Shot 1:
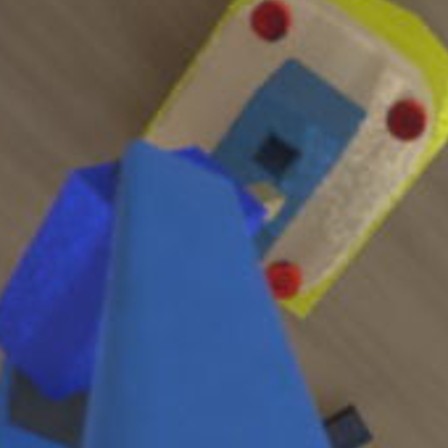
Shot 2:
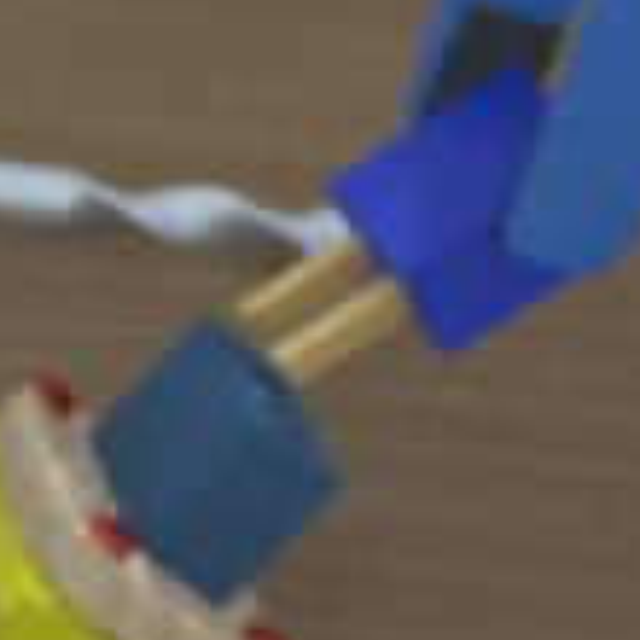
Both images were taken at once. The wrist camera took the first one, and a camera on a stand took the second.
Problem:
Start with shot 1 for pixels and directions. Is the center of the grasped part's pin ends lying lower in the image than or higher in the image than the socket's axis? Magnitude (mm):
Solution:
lower, 5 mm
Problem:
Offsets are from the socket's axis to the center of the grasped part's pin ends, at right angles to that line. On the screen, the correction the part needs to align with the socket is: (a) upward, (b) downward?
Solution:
(a) upward
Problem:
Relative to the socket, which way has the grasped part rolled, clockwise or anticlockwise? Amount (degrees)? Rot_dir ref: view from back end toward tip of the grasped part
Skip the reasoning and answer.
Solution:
anticlockwise, 2.0 degrees
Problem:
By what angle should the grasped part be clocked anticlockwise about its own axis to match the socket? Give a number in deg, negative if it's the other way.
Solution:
-2.0
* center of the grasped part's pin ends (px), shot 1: (247, 233)
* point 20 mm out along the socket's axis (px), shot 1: (214, 233)
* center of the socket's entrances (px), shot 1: (248, 190)
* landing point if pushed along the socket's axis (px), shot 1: (253, 225)
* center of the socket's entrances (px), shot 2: (273, 397)
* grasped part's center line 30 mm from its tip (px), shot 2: (485, 205)
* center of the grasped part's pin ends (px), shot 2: (265, 345)
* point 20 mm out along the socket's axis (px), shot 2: (393, 274)
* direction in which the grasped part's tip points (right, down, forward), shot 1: [0.57, -0.20, 0.80]
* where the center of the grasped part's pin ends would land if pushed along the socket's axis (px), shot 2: (244, 366)
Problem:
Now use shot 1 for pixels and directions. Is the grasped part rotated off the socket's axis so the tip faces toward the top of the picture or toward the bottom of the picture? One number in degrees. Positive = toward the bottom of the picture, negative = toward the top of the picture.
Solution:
6.2
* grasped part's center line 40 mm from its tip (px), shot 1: (75, 284)
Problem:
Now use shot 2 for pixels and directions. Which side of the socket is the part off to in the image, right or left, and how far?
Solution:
Left, 5 mm
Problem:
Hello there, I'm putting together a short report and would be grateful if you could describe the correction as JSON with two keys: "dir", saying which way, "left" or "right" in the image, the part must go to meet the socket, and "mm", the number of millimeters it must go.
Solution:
{"dir": "right", "mm": 5}
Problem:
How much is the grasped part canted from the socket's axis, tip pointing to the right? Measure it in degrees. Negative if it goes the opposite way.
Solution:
-13.4
